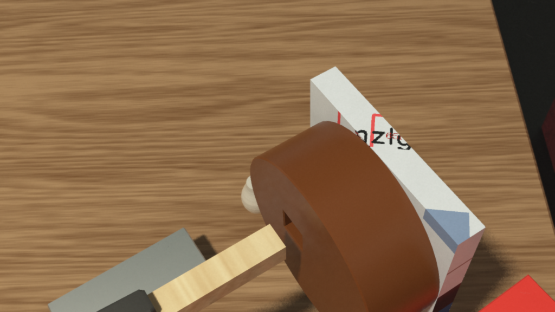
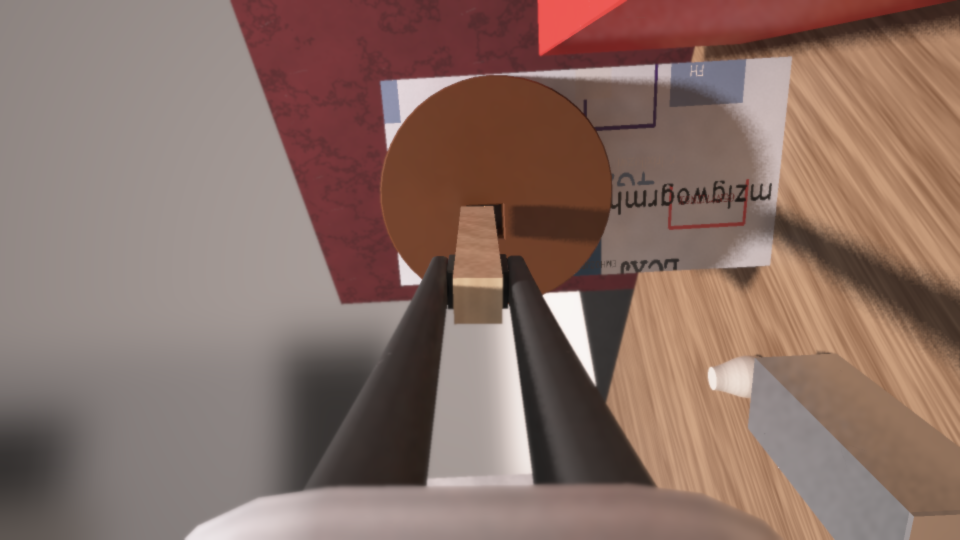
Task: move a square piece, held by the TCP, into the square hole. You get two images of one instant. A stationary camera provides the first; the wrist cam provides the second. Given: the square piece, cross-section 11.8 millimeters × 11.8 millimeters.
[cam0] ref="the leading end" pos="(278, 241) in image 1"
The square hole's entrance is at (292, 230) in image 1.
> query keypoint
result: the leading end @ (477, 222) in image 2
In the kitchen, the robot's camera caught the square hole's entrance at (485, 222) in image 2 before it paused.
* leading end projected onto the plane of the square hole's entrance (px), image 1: (295, 231)
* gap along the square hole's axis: 9 mm
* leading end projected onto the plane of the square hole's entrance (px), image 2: (477, 216)
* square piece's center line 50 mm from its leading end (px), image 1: (166, 307)
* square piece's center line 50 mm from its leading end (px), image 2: (477, 262)

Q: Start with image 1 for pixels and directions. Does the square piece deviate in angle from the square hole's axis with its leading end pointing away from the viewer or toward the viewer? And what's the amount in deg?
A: 0 deg
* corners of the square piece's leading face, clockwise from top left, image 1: (269, 223), (285, 246), (286, 259), (270, 236)
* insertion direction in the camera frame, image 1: [0.84, -0.46, 0.28]

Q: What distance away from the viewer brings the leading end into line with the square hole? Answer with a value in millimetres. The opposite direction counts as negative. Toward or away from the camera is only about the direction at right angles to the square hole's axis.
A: +4

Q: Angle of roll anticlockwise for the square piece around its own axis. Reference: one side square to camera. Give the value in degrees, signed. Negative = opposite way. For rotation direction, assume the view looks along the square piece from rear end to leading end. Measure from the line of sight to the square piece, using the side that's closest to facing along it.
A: +22
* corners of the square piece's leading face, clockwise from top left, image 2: (460, 206), (493, 206), (493, 237), (461, 237)
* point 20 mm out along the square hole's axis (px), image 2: (486, 235)
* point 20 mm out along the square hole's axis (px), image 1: (250, 255)
